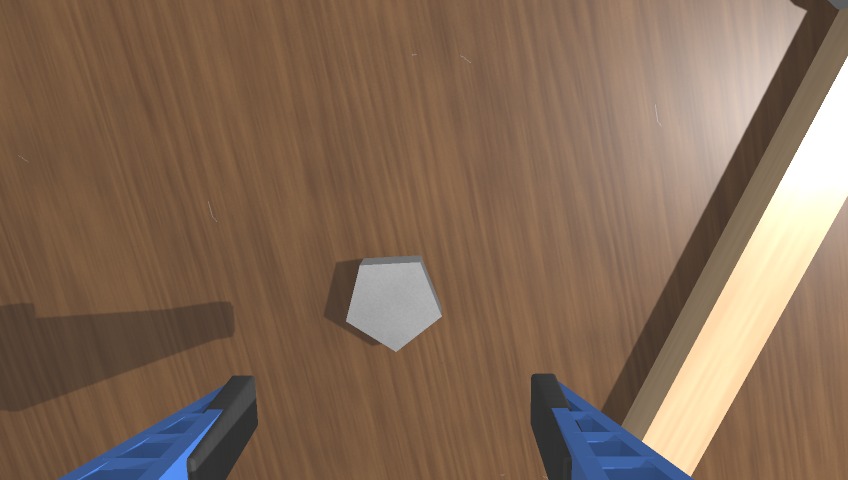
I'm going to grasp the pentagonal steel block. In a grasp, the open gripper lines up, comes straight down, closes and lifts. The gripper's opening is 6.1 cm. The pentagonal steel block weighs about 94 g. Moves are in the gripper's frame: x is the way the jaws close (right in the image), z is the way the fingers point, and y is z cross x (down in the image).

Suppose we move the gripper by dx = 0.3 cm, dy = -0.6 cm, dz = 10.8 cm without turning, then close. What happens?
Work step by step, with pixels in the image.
Open fingertips: (341, 265) and (495, 263)
Their height above the table: 0.8 cm
Way in: clear.
The fingers overlap it by 0.5 cm from their tips.
Width at the pads: 2.6 cm
Once gripped, the pads press on it about 20° from head-on.
Weight: about 94 g
Center of mass: (393, 299), 1.4 cm horizontally from the middle of where it's gripped
The pads can hold that.
Answer: It's held firmly, and lifts cleanly.

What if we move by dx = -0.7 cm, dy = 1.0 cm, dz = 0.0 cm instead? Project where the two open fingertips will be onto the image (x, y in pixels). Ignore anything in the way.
(227, 442) and (496, 441)

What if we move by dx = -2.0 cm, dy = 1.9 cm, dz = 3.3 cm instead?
(223, 411) and (438, 410)

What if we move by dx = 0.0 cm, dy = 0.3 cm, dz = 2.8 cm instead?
(288, 365) and (514, 364)

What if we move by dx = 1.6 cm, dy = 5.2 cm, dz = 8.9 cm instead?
(375, 425) and (535, 424)

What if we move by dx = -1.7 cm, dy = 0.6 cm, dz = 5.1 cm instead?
(249, 345) and (447, 343)

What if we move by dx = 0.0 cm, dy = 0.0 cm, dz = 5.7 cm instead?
(308, 320) and (502, 319)

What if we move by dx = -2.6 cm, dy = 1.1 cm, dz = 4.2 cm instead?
(211, 374) and (417, 372)
